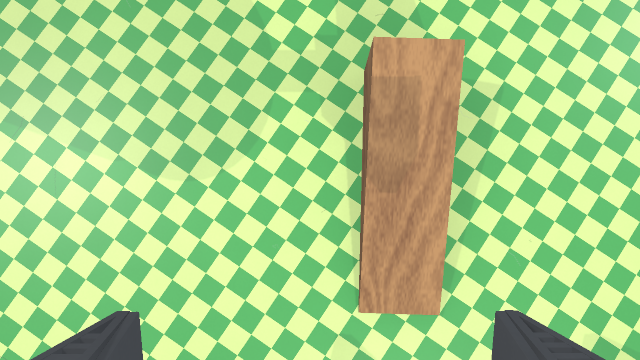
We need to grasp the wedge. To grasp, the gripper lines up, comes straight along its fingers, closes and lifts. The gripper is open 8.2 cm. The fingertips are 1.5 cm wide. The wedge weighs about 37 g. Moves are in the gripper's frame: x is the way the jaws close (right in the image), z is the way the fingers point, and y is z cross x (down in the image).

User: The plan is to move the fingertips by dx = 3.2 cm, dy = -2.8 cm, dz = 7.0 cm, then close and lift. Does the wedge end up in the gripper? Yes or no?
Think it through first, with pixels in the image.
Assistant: Open fingertips: (292, 162) and (527, 162)
Their height above the table: 2.8 cm
Way in: clear.
Between the pads: nothing. They close 0.4 cm short of it.
Answer: No
